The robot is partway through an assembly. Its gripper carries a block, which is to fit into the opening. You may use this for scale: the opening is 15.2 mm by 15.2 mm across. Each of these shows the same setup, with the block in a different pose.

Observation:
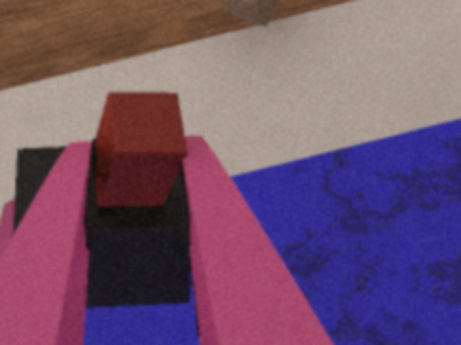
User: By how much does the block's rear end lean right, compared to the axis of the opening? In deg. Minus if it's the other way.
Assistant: +13

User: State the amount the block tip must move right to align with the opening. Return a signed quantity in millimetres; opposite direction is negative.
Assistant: +0.7

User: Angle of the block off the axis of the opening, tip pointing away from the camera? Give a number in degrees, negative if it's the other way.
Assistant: +4

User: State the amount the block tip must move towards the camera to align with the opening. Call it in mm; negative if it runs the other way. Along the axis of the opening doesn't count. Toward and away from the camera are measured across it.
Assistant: -1.5

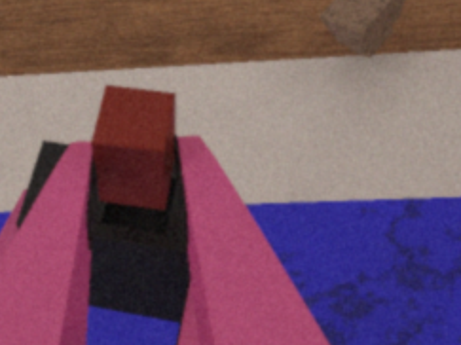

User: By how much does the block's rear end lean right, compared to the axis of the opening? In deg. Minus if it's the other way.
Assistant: 0

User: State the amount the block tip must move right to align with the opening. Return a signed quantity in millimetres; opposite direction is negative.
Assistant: -0.1

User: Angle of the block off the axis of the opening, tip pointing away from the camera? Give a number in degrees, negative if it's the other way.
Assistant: 0

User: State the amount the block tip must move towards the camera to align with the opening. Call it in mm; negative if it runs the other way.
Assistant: 0.0

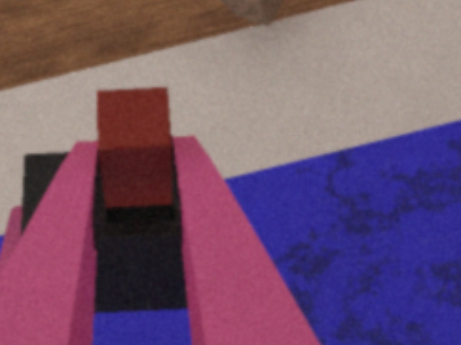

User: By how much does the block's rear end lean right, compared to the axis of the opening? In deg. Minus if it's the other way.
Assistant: 0

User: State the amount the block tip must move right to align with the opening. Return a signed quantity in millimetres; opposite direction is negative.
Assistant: 0.0

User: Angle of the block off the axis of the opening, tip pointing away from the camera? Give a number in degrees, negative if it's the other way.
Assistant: 0

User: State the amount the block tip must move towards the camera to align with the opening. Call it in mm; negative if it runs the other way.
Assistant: 0.0
